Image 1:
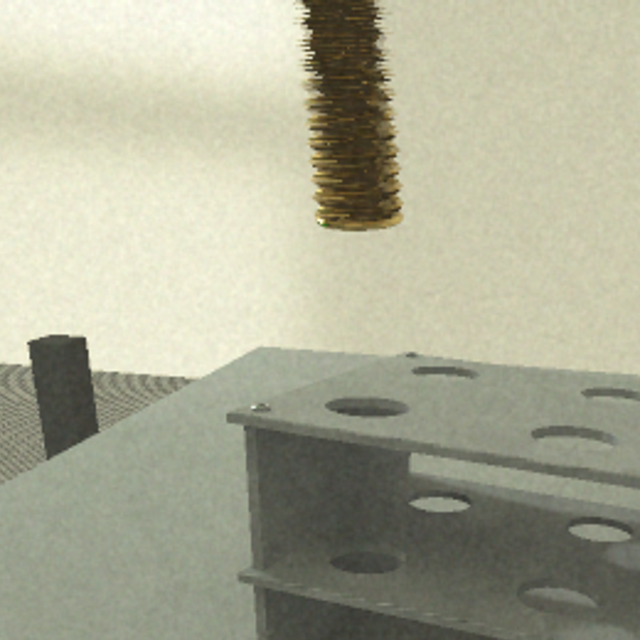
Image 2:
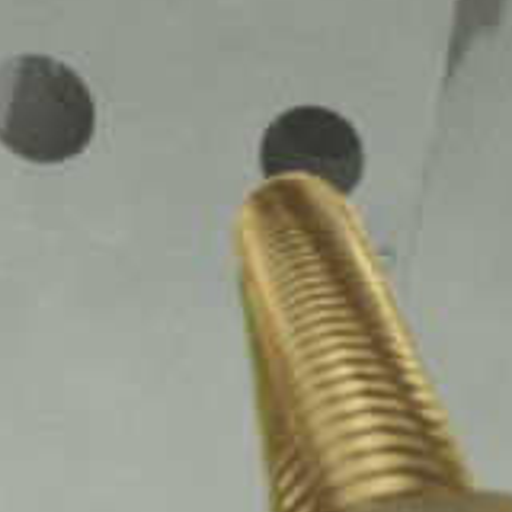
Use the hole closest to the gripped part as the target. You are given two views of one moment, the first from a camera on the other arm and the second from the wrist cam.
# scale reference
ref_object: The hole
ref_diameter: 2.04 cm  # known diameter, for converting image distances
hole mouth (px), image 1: (367, 406)
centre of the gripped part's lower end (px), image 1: (360, 222)
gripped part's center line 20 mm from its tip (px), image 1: (351, 118)
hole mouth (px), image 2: (311, 158)
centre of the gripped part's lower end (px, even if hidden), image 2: (294, 230)
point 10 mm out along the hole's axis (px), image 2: (308, 171)
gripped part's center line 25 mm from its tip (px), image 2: (312, 291)
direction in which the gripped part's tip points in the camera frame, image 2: [-0.23, -0.47, 0.86]
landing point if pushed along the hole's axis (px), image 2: (312, 168)
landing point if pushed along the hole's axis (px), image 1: (360, 406)
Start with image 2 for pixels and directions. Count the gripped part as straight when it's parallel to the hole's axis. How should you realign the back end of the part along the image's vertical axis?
Tilt it up
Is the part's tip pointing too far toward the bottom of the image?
No
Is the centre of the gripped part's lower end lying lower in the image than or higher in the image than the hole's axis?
lower
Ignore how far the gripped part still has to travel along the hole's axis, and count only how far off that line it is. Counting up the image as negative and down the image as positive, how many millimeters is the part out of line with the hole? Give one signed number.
+1.9 mm
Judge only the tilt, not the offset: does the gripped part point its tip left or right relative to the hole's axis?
left
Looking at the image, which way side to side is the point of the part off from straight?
Left
